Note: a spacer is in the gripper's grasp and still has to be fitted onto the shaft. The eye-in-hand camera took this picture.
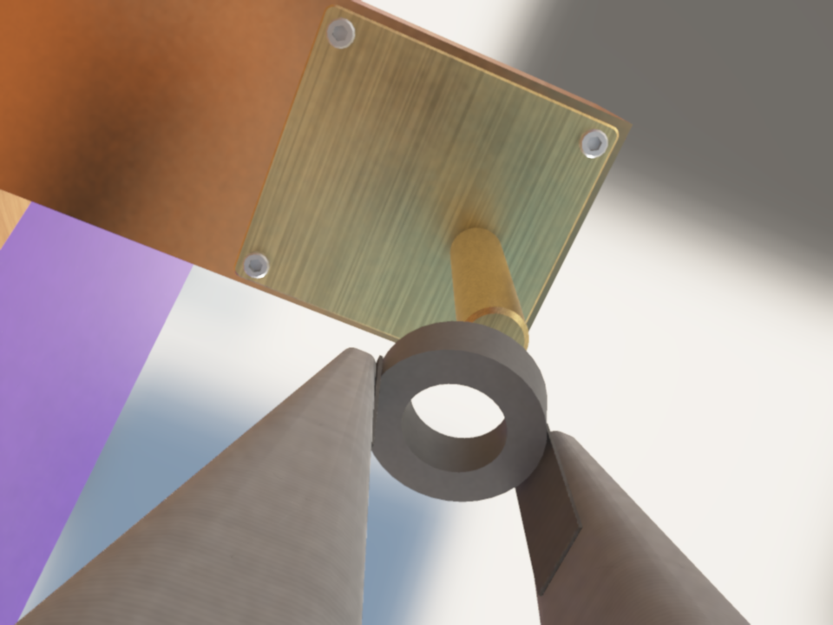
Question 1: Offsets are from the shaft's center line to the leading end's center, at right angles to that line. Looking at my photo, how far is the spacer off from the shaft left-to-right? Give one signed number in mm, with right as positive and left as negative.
-7 mm
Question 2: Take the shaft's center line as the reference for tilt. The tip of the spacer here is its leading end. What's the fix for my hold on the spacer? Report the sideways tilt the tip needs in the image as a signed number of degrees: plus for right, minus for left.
-9°
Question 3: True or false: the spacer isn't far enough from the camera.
True
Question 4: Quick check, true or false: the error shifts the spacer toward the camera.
True
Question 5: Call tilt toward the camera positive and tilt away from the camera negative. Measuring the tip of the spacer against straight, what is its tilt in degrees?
+6°
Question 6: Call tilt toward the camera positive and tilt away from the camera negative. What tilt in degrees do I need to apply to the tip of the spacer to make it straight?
-6°
